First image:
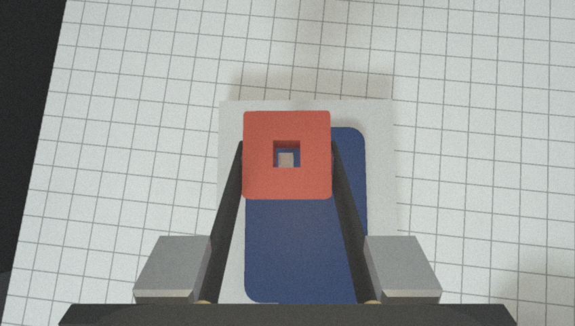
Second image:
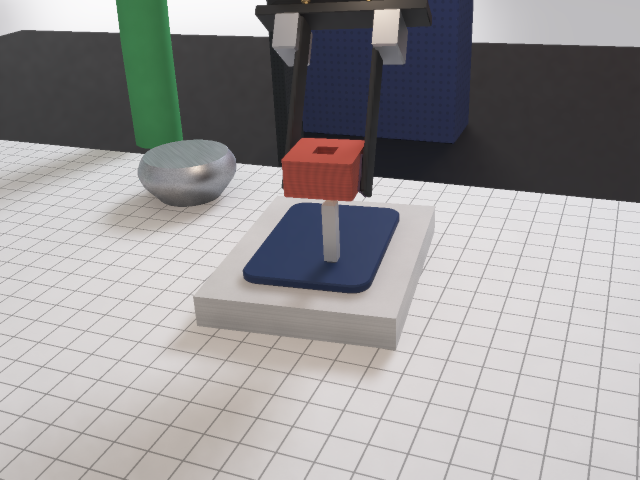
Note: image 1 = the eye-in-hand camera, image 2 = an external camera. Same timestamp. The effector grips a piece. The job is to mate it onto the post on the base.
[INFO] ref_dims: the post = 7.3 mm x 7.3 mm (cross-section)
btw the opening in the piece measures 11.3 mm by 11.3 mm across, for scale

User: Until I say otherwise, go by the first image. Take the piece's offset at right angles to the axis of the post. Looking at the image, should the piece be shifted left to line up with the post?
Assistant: Yes
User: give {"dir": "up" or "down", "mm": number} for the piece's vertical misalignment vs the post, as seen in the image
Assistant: {"dir": "down", "mm": 1.3}
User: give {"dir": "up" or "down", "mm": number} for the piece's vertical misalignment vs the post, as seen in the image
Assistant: {"dir": "down", "mm": 1.3}
